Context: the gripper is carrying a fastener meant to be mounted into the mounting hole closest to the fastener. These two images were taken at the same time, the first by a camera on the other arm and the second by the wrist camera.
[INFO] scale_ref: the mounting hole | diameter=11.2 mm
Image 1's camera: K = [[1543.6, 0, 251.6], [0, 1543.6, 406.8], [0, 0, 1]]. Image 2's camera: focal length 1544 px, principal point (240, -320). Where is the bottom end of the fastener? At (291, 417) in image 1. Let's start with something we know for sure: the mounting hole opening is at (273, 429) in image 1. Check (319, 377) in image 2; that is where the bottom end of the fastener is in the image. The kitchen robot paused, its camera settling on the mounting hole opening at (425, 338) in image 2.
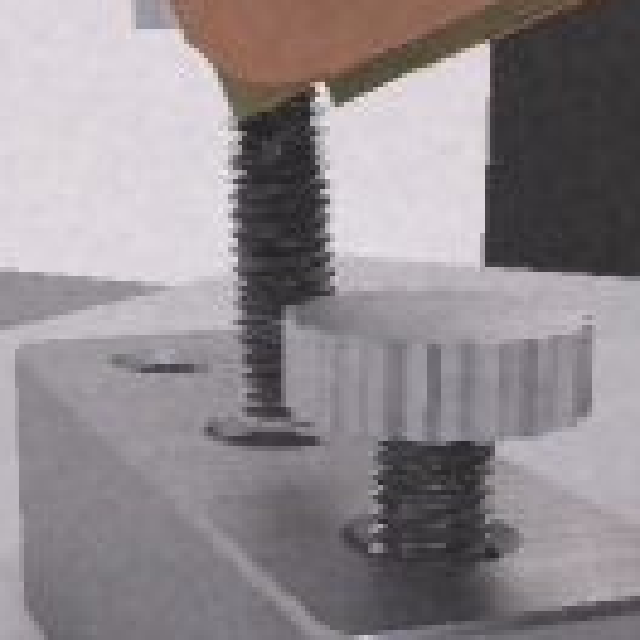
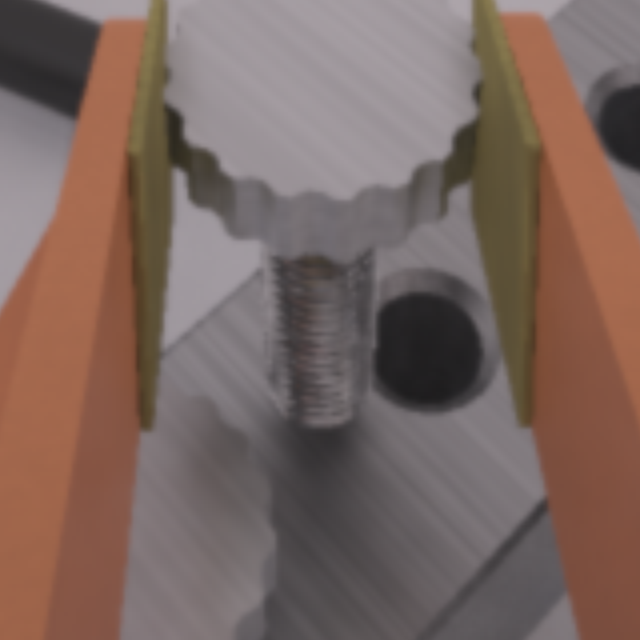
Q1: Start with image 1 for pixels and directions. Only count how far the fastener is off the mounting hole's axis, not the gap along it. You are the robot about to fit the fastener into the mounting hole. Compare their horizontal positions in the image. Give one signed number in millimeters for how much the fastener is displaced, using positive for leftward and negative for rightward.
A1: -2 mm
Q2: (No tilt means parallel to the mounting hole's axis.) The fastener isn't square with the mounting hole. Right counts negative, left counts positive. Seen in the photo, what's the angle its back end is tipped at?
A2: 3°
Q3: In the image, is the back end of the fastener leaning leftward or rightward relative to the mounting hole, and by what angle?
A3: Leftward, 3°
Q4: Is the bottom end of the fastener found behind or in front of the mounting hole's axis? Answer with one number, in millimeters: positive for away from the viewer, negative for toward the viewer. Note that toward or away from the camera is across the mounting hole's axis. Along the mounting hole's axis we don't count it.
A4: -12
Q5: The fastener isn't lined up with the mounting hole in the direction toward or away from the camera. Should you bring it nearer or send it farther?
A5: Farther
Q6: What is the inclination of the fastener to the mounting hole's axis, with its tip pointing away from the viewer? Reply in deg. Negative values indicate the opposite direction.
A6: -1
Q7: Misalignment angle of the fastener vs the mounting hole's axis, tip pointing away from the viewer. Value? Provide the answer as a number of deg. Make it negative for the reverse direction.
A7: -1
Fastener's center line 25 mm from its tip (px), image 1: (276, 146)
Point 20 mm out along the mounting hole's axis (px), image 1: (274, 233)
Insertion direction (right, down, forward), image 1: [0.00, 0.97, 0.24]
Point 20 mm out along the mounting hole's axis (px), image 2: (436, 224)
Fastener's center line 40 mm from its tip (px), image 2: (321, 91)
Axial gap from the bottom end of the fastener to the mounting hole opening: 4 mm
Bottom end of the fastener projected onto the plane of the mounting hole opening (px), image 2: (318, 400)
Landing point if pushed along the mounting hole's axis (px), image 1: (291, 461)
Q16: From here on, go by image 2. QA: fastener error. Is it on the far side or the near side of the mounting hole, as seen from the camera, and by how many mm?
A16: Near side, 7 mm
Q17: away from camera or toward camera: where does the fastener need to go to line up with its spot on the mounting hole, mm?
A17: away from camera, 7 mm
